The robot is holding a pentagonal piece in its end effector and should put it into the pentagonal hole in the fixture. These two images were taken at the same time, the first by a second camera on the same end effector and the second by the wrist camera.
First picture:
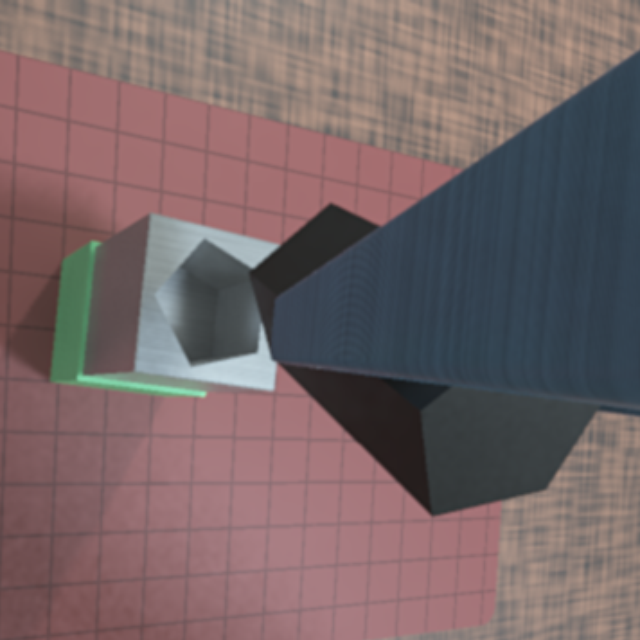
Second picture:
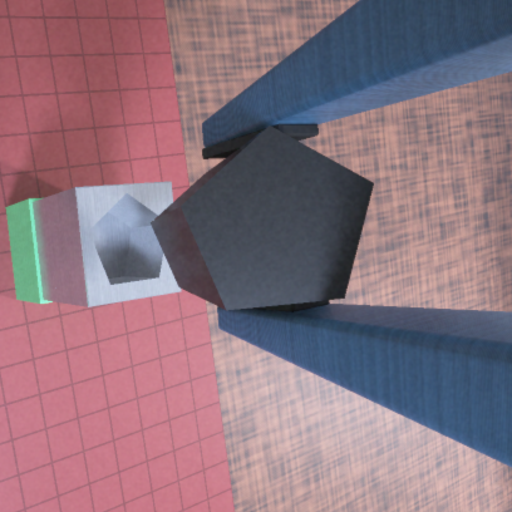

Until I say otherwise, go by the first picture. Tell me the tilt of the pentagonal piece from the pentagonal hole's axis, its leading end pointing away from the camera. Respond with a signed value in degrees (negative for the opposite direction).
12
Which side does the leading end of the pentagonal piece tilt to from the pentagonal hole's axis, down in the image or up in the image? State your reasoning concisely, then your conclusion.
Leading end at (320, 288)
50 mm back along its center line: (486, 404)
If it were straight, that would be at (546, 236)
The difference has a component of 151.5 px down in the image
At about 7.0 px/mm, that's 151.5 / 7.0 = 21.6 mm
Its back end leans asin(21.6 / 50) = 26° that way, so its leading end points up in the image
=> up
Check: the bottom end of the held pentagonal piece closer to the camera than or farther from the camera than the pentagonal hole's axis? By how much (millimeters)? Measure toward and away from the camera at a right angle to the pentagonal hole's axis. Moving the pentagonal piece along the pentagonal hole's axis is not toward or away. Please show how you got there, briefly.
The first picture: leading end at (320, 288), pentagonal hole at (215, 306)
The second picture: leading end at (210, 234), pentagonal hole at (131, 242)
Let g be the gap along the axis, d the offset away from the first picture's camera, and s the offset downward in the first picture
s ≈ 1.5 mm
In the first picture it looks 21.7 mm out along the axis: 0.49 g + 0.87 d - 0.01 s = 21.7
In the second picture it looks 0.0 mm across the axis (down is positive): 0.93 d + 0.38 s = 0.0
Solving: g = 45.4 mm, d = -0.6 mm
=> 0.6 mm closer
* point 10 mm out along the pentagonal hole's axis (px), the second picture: (146, 240)
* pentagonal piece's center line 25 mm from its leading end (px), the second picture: (232, 231)
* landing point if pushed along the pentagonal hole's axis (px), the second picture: (127, 242)
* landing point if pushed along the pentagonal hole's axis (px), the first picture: (215, 312)
